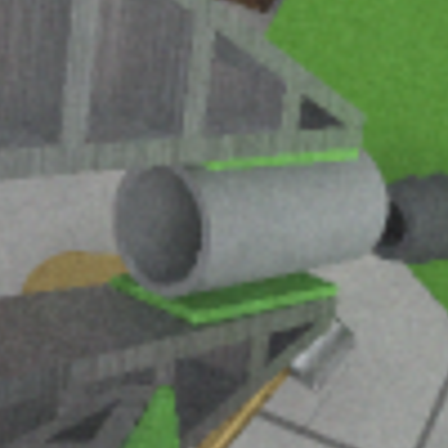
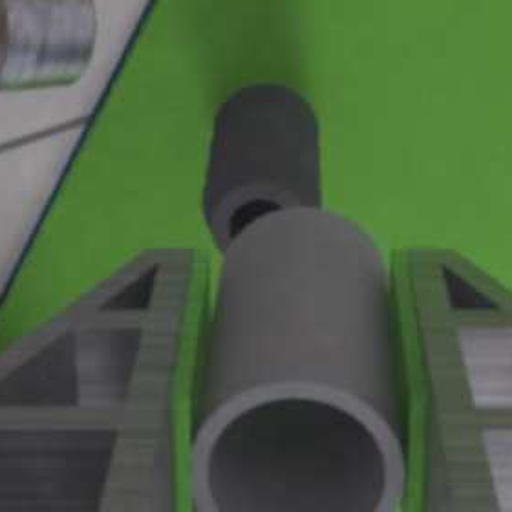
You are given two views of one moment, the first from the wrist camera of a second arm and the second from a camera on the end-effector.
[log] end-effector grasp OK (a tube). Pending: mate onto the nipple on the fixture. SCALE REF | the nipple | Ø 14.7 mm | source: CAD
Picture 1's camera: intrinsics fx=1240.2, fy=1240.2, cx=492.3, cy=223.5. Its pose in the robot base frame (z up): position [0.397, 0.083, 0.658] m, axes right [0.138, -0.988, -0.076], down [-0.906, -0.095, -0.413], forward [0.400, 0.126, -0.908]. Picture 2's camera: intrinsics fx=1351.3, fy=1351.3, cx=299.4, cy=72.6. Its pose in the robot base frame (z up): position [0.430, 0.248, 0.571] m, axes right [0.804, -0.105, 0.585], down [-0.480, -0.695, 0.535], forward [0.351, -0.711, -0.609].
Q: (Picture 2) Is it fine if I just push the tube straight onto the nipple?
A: No. Shift the tube 5 mm to the left. Then push it straight on.
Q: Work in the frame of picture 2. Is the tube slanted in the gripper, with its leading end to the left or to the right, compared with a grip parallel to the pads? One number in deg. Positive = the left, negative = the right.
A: -1
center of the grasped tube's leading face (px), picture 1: (340, 200)
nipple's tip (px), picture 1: (386, 224)
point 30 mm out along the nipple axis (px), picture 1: (249, 244)
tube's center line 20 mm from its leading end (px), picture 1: (242, 214)
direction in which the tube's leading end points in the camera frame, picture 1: [0.56, -0.11, 0.82]
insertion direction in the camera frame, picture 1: [0.56, -0.09, 0.82]
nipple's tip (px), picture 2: (260, 228)
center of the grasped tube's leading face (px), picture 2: (303, 282)
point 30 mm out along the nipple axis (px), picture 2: (251, 365)
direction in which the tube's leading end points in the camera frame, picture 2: [0.02, -0.33, 0.94]
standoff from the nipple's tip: 13 mm
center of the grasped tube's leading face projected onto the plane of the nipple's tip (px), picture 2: (303, 231)
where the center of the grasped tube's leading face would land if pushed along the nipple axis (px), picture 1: (393, 194)
